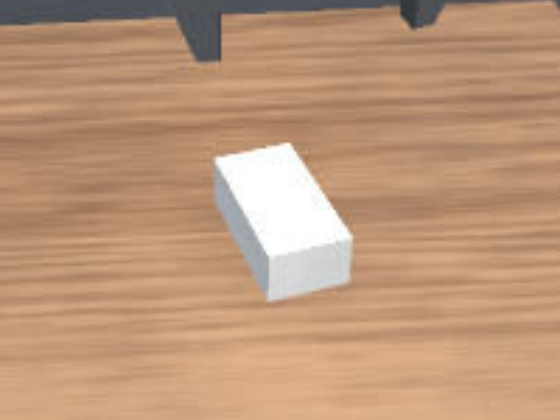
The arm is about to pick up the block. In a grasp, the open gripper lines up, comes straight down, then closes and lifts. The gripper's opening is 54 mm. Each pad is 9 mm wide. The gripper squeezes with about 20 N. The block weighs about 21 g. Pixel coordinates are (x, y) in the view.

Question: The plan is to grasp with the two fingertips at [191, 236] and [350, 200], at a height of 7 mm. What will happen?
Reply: It's held firmly, and lifts cleanly.
